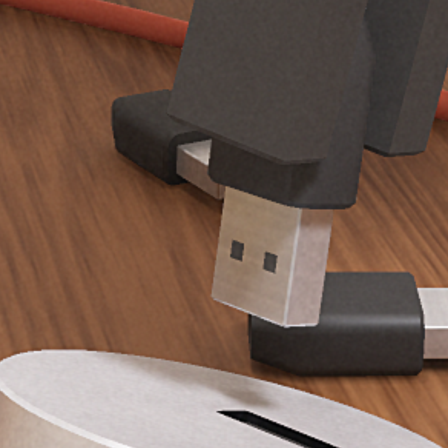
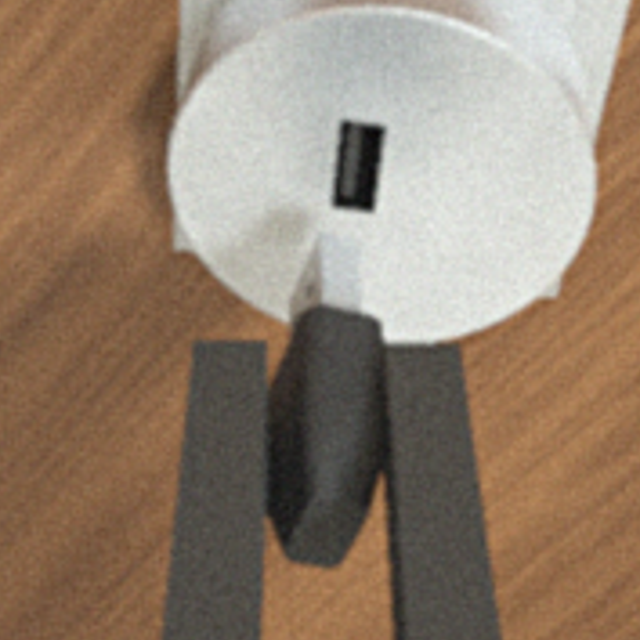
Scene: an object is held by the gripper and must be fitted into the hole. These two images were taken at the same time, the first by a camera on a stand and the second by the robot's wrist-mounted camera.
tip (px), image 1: [263, 312]
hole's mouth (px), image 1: [278, 430]
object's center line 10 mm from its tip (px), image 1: [277, 213]
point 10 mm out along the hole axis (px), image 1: [304, 331]
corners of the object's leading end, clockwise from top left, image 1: [209, 298], [244, 297], [319, 326], [283, 327]
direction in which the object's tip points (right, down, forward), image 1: [-0.15, 0.98, 0.11]
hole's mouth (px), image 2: [358, 167]
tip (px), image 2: [323, 271]
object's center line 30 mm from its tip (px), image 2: [325, 506]
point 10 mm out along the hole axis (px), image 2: [351, 225]
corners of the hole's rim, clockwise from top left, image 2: [339, 118], [387, 124], [375, 214], [330, 208]
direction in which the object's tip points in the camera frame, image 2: [0.02, -0.64, 0.77]
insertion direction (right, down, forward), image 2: [0.13, -0.58, 0.80]
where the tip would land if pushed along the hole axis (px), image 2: [331, 213]
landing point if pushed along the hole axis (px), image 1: [239, 408]
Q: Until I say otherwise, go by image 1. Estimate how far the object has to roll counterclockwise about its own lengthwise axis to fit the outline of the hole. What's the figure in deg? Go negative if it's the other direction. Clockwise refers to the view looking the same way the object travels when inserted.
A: +13
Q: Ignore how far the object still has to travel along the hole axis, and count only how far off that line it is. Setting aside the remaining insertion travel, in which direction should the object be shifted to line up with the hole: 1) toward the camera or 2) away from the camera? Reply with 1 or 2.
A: 1
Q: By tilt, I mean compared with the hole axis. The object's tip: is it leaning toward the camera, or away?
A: away
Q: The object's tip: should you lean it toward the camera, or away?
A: toward
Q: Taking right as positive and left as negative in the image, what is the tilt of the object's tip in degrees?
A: 6°
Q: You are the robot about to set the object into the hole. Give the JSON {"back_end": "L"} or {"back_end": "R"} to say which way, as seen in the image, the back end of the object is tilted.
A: {"back_end": "L"}
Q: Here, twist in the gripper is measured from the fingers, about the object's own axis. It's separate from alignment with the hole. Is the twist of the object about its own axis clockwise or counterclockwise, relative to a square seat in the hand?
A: clockwise
